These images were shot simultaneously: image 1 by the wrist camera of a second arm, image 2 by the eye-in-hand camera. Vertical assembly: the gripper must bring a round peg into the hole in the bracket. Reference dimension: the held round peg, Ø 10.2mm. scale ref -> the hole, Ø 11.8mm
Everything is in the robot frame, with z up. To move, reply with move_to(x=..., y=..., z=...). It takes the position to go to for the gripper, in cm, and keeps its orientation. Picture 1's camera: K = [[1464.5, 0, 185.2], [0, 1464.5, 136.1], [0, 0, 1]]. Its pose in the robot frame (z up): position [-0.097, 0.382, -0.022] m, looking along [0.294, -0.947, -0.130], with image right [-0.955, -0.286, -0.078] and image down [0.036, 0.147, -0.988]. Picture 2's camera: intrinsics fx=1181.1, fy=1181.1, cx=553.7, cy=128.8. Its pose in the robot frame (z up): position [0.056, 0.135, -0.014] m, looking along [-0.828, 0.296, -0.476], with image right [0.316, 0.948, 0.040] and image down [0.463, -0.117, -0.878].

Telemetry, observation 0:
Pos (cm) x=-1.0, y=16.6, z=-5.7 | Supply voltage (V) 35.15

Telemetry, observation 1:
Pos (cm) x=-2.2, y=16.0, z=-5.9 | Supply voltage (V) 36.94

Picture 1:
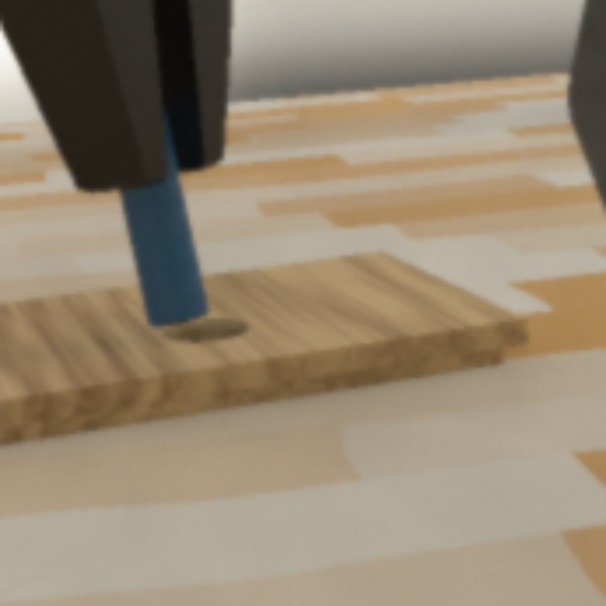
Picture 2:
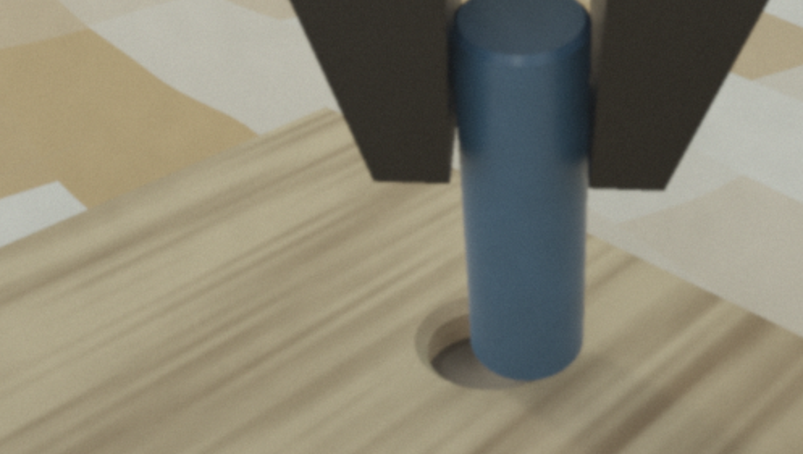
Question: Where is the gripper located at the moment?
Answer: x=-2.2, y=16.0, z=-5.9
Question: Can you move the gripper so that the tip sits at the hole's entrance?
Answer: move_to(x=-2.6, y=15.8, z=-6.1)
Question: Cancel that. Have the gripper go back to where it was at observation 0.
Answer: move_to(x=-1.0, y=16.6, z=-5.7)
